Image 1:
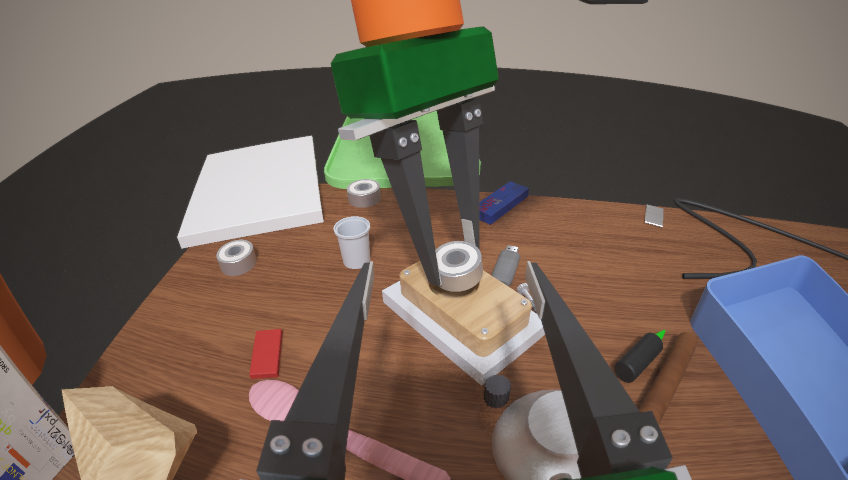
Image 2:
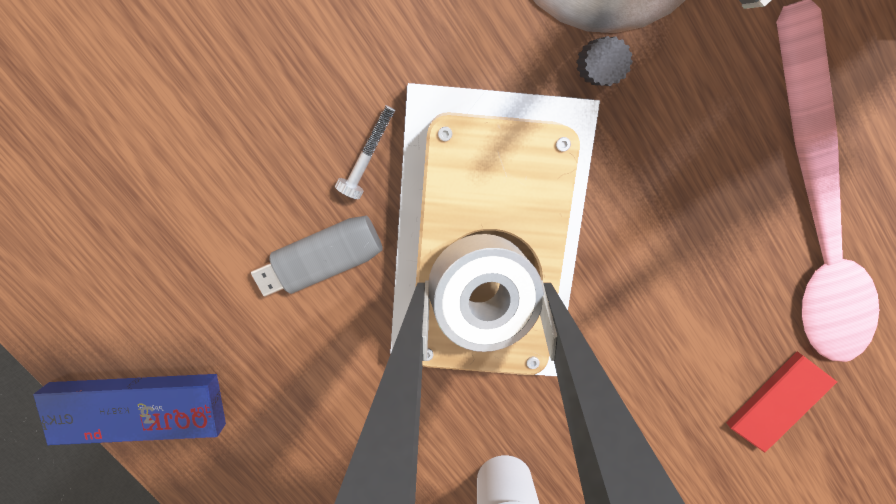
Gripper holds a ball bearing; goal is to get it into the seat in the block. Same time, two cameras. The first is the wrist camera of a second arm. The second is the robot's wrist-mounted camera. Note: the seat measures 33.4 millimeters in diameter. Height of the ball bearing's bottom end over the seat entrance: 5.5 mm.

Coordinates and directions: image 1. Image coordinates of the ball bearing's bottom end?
(458, 273)
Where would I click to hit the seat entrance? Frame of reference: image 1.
(453, 281)
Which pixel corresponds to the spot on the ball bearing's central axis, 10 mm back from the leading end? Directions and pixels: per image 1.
(456, 262)
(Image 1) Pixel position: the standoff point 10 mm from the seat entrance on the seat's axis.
(454, 269)
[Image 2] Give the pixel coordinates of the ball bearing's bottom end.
(480, 284)
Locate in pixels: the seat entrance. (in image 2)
(488, 281)
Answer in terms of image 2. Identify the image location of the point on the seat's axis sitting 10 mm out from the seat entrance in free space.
(491, 291)
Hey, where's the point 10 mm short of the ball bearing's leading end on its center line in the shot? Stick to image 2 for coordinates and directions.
(486, 296)
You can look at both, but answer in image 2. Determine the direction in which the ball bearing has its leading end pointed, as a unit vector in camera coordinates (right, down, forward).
[-0.15, -0.31, 0.94]
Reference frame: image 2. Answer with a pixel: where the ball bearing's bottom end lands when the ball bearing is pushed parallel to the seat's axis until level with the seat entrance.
(479, 278)
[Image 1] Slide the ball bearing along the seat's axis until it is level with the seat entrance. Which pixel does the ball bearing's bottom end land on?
(457, 279)
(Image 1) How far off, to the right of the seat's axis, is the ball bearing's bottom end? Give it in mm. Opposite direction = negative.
3
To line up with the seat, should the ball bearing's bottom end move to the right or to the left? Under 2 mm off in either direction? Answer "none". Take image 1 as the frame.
Left
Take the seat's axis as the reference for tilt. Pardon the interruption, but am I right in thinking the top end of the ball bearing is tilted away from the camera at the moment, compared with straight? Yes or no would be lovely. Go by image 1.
No
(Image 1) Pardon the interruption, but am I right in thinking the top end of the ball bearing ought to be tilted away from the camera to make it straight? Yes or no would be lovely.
Yes
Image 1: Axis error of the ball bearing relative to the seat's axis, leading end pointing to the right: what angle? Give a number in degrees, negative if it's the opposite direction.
7
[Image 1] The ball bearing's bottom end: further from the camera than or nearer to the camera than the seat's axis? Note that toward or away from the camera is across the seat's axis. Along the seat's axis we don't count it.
Further
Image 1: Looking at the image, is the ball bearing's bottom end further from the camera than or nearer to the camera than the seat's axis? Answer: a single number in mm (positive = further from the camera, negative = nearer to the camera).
2
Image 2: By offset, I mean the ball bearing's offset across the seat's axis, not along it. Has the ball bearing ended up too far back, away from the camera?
No
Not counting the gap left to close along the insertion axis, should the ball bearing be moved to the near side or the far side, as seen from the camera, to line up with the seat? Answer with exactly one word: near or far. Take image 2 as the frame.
far
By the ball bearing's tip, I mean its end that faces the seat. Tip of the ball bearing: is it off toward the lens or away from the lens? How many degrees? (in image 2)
Toward the lens, 4°
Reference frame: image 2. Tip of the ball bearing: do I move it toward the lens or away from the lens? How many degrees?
Away from the lens, 4°
